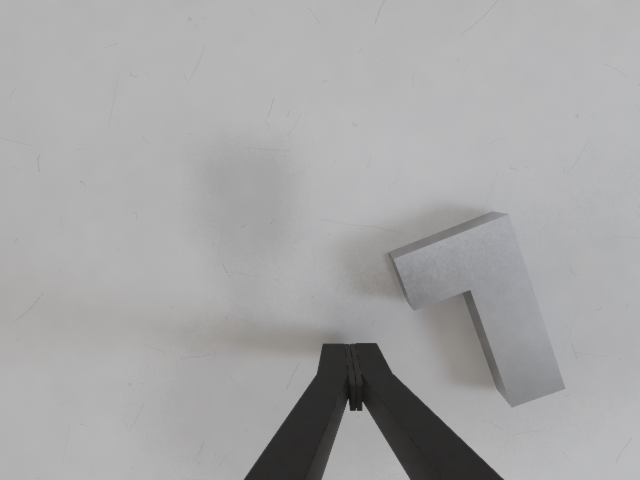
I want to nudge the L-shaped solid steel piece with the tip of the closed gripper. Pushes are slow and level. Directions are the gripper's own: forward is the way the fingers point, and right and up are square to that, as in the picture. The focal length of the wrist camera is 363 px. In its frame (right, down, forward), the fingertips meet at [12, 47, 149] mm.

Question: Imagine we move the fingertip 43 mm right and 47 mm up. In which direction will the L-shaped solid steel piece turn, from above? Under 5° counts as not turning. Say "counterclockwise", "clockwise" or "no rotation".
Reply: clockwise
